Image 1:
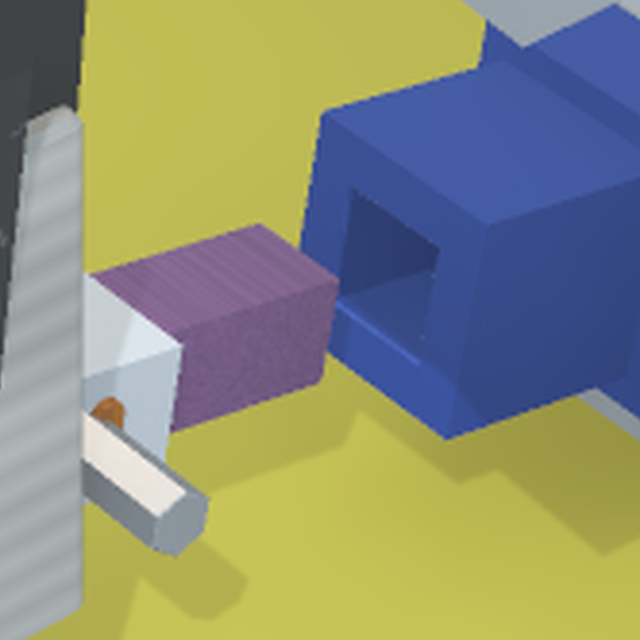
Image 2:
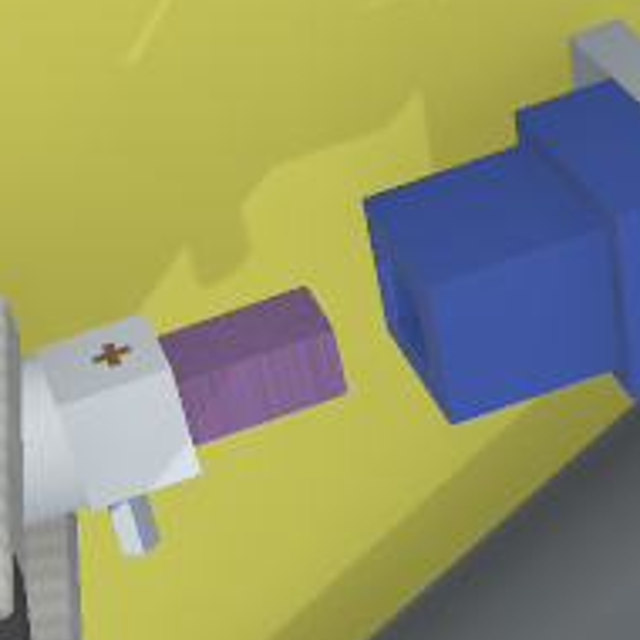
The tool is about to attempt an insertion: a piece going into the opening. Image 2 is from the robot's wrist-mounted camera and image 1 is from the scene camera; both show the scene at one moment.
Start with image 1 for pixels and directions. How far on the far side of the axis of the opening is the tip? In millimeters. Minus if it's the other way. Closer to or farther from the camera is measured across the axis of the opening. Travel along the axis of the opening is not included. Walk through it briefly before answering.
Image 1: tip at (293, 301), opening at (383, 275)
Image 2: tip at (327, 338), opening at (405, 310)
Let g be the gap along the axis, d the offset away from image 1's camera, and s the offset downward in image 1
s ≈ -0.1 mm
In image 1 it looks 5.3 mm out along the axis: 0.78 g + 0.63 d = 5.3
In image 2 it looks 0.1 mm across the axis (down is positive): -1.0 d + 0.02 s = 0.1
Solving: g = 6.9 mm, d = -0.1 mm
=> -0.1
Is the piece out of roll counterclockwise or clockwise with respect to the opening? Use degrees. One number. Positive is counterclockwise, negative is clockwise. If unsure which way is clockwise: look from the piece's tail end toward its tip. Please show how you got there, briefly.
Across its tip, its midline runs from (285, 353) to (302, 249)
Matched to the opening, that would run from (285, 353) to (302, 249)
So it's rolled about 0°
=> 0
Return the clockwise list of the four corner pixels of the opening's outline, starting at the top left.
(351, 189), (436, 249), (416, 361), (332, 300)
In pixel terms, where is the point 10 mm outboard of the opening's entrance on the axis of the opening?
(252, 316)
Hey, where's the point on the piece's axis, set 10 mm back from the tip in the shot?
(157, 345)
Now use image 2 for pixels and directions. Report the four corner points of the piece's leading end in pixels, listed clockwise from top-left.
(306, 284), (334, 329), (348, 393), (320, 347)
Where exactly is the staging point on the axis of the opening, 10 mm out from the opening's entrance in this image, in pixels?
(292, 349)
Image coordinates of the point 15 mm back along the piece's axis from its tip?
(157, 397)
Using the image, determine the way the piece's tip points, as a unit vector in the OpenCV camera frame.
[0.94, -0.33, -0.02]
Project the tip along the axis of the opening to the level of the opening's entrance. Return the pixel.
(406, 311)
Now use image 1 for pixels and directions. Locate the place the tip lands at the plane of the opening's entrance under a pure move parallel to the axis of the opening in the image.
(384, 272)
